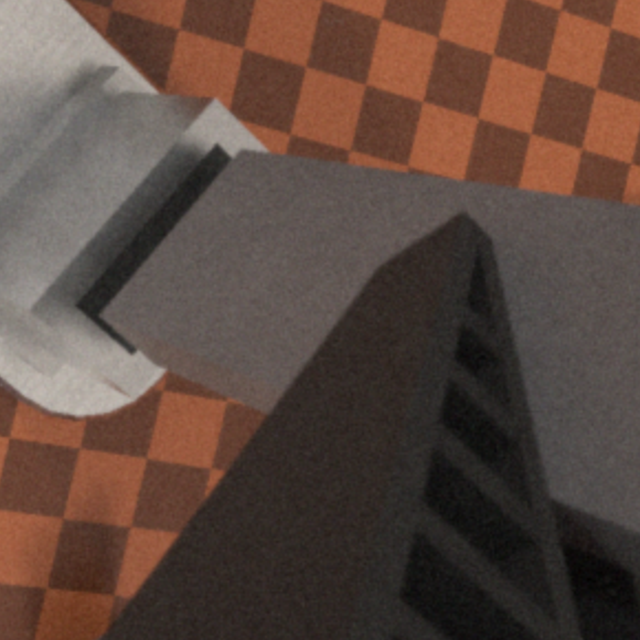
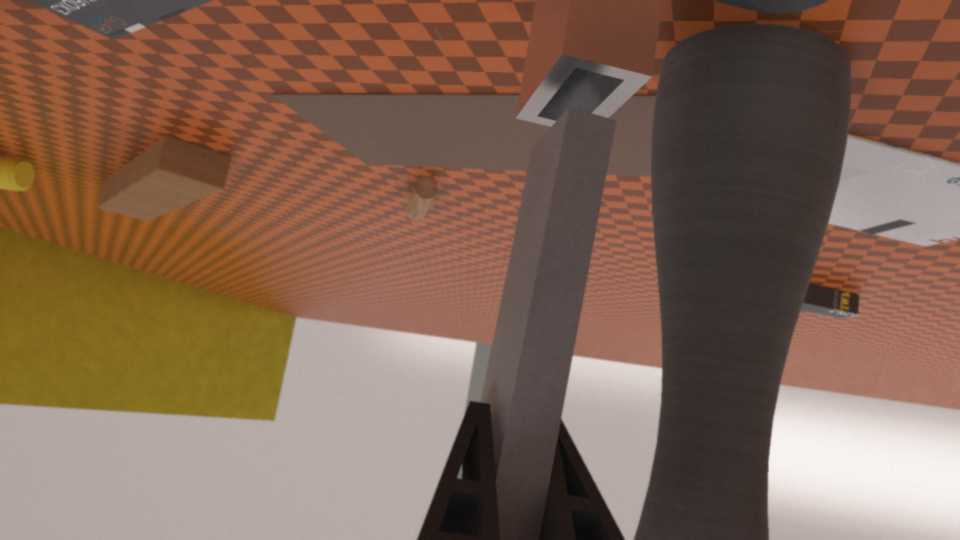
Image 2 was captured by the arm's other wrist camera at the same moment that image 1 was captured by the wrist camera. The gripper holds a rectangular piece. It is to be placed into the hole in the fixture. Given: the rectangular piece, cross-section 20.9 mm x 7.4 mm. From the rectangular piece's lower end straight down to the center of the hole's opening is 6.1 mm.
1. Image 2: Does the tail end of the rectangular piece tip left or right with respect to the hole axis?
left
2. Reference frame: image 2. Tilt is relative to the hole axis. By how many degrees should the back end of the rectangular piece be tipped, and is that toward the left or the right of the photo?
2°, toward the right.
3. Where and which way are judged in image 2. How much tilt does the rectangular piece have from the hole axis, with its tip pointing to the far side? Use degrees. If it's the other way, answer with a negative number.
-1
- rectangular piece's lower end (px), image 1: (198,256)
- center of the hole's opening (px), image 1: (174,248)
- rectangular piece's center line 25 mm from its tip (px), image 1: (318,290)
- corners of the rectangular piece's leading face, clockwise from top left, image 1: (241,148), (292,199), (154,365), (99,315)
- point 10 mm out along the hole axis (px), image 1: (212,259)
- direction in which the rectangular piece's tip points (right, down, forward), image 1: [-0.54, -0.13, 0.83]
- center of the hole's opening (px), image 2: (577,99)
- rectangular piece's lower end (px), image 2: (571,134)
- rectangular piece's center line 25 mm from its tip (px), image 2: (541,285)
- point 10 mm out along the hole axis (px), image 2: (568,157)
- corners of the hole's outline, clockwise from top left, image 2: (575,67), (624,79), (578,126), (536,116)
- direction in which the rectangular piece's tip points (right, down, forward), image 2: [0.20, -0.97, 0.16]
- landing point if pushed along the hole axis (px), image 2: (576,99)
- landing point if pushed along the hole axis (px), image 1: (175,249)
